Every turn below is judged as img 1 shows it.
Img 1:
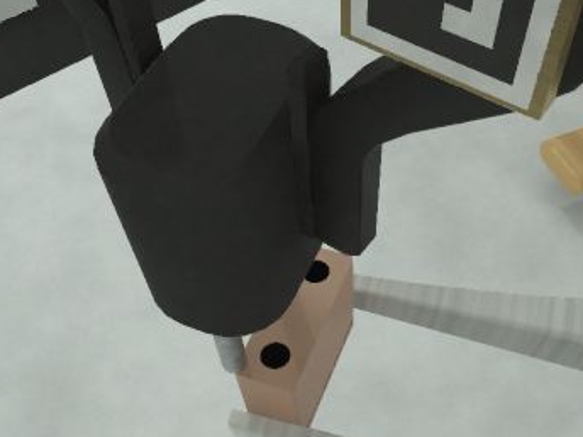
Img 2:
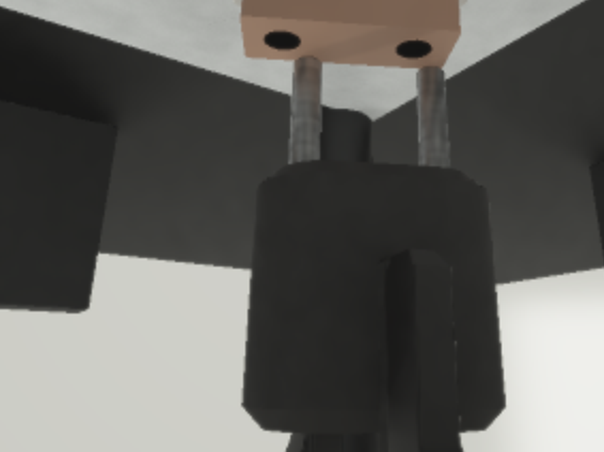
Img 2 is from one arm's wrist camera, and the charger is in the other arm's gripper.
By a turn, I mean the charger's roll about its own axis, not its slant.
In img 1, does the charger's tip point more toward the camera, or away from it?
Away
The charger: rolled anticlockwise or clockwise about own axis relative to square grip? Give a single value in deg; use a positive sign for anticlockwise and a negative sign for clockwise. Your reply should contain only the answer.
12
